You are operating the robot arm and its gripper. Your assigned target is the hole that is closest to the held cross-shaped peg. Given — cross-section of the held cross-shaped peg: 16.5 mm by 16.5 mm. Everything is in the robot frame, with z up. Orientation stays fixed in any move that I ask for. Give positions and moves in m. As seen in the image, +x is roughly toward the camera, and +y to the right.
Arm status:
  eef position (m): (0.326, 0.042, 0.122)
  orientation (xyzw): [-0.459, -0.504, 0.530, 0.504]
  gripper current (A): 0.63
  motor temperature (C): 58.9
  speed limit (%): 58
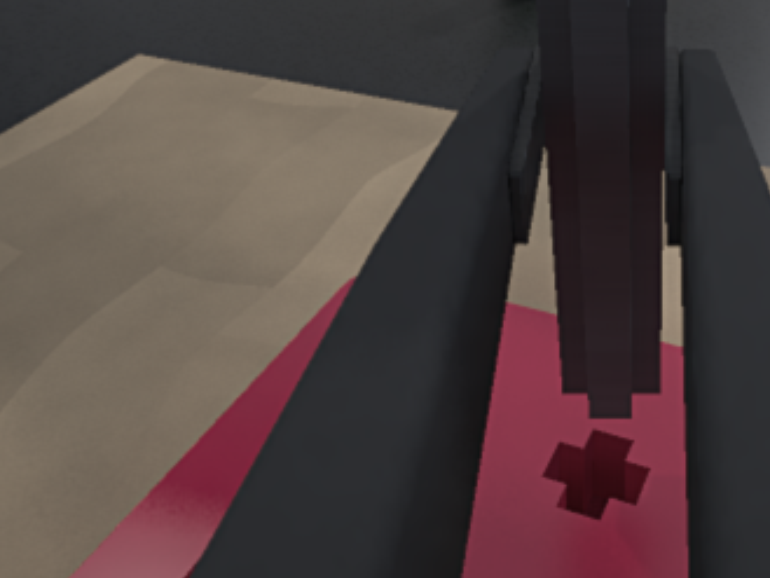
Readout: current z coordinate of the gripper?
0.122 m
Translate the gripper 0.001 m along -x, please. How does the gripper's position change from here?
(-0.001, 0.000, 0.000)
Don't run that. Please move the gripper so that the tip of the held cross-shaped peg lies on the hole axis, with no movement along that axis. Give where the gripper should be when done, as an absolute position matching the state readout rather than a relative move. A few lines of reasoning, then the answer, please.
Now at (0.326, 0.042, 0.122)
Move by (0.003, -0.002, 0.000)
x: 0.326 + 0.003 = 0.329
y: 0.042 - 0.002 = 0.040
z: 0.122 + 0.000 = 0.122
Answer: (0.329, 0.040, 0.122)
